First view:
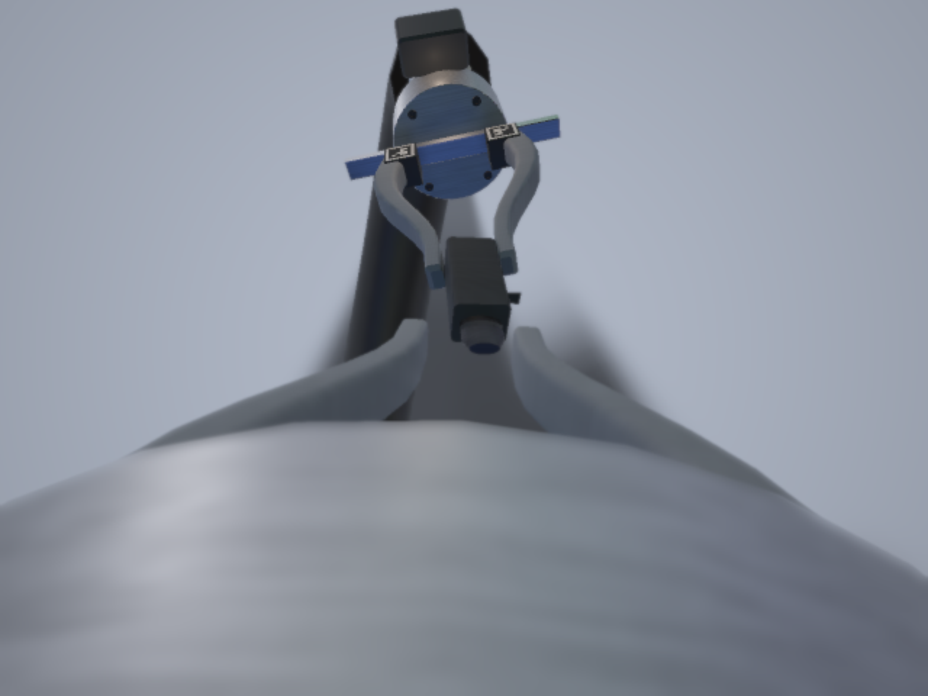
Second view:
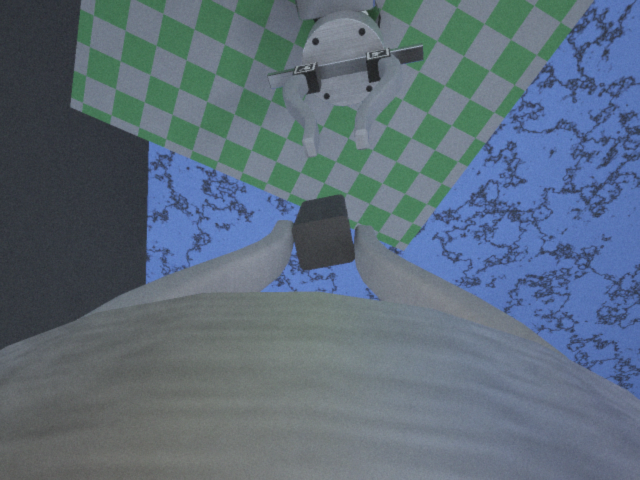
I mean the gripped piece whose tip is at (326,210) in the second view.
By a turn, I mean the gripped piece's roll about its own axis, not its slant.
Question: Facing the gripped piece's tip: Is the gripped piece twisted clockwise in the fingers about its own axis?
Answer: Yes
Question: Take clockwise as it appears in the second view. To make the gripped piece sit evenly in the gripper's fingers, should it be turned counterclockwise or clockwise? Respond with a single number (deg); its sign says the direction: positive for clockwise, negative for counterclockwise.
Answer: 15.2
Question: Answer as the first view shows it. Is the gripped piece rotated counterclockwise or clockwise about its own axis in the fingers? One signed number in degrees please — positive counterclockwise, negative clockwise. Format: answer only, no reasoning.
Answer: -15.2
